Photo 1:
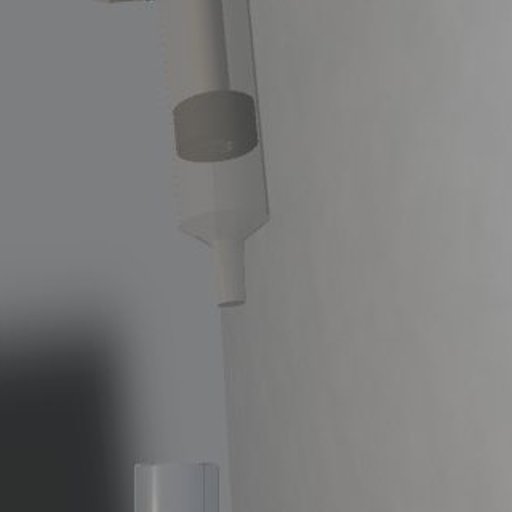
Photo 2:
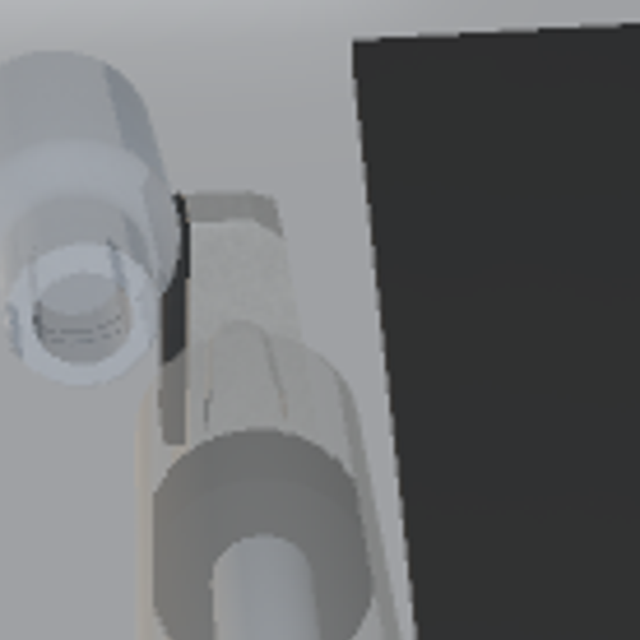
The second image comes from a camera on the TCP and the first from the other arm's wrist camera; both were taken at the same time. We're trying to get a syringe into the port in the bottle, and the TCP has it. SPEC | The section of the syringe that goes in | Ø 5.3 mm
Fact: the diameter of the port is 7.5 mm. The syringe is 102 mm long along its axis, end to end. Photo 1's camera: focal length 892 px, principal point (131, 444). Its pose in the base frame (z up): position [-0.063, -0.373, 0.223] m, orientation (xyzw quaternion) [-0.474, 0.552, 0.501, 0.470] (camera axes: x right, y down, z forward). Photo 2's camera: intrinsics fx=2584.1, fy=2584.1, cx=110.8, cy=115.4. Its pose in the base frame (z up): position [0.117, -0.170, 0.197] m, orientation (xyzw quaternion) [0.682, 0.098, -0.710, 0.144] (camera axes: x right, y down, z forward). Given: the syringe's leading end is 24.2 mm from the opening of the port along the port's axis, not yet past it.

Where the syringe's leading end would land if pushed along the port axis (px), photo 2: (197, 214)
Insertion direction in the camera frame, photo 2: [-0.08, -0.33, 0.94]
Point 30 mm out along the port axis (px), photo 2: (116, 507)
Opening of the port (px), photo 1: (176, 464)
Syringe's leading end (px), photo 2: (239, 349)
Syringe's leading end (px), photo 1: (231, 304)
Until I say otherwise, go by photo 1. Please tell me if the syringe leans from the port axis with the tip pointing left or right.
Right
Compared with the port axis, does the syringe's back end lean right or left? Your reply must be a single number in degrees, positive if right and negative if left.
-5
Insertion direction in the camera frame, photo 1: [0.00, 1.00, -0.05]
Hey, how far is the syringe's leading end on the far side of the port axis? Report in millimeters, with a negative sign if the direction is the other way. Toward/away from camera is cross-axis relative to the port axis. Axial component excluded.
8.7
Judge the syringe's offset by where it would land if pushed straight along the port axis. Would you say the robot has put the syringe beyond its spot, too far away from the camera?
Yes
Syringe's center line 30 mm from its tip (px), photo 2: (262, 581)
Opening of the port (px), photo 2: (83, 318)
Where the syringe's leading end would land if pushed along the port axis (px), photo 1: (232, 465)
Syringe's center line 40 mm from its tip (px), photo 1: (207, 43)
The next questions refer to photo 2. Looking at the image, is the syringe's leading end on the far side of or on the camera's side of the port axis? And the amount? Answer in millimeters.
Camera's side, 6.1 mm
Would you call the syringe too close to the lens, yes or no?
Yes
